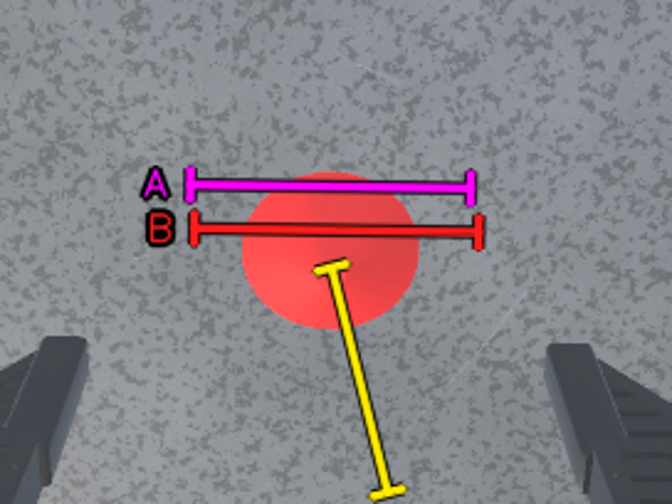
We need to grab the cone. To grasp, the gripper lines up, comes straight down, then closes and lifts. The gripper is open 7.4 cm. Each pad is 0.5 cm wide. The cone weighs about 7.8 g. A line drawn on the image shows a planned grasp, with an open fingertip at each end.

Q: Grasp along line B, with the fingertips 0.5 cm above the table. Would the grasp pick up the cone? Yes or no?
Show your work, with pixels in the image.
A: Open fingertips: (194, 228) and (478, 232)
Way in: clear.
The fingers overlap it by 0.5 cm from their tips.
They meet a corner or a slope.
That's too steep for friction to hold.
Answer: No
